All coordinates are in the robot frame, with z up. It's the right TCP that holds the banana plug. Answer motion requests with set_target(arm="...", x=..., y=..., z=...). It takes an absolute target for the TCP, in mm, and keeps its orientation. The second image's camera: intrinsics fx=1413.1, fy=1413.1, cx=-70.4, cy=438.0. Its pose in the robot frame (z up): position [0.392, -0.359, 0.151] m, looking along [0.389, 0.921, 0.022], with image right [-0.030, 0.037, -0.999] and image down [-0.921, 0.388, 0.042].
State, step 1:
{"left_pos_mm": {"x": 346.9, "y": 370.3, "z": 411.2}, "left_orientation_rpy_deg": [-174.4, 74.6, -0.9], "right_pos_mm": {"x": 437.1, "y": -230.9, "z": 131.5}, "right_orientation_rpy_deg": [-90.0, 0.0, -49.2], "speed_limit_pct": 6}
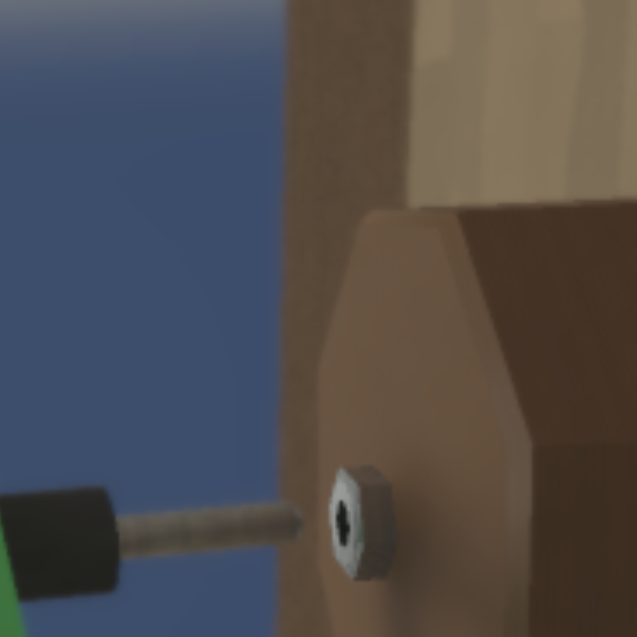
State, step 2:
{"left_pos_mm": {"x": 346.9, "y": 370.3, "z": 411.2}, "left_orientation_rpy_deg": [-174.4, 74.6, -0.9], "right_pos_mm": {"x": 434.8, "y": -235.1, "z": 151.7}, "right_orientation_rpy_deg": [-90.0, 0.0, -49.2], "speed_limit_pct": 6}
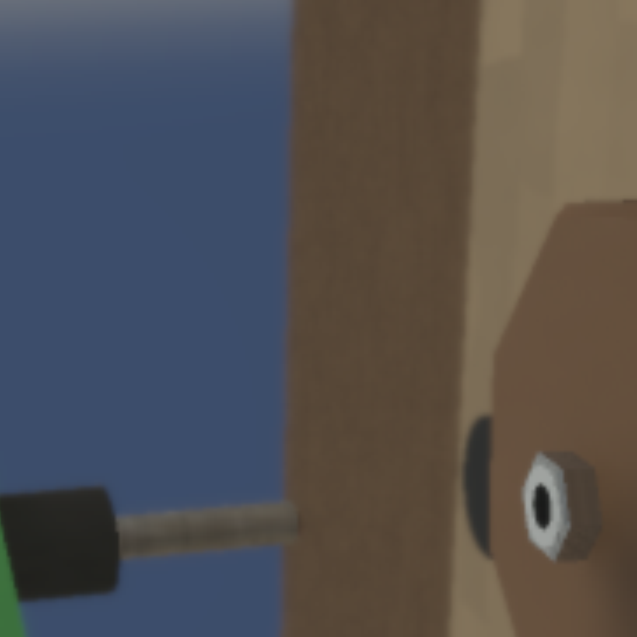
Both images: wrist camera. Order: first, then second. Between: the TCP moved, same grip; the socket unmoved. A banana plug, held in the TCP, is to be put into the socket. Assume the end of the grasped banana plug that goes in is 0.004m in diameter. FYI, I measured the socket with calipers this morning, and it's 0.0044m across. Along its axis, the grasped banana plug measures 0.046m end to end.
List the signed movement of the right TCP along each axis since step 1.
{"x": -2.3, "y": -4.2, "z": 20.2}
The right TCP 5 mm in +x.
set_target(arm="right", x=439.8, y=-235.1, z=151.7)
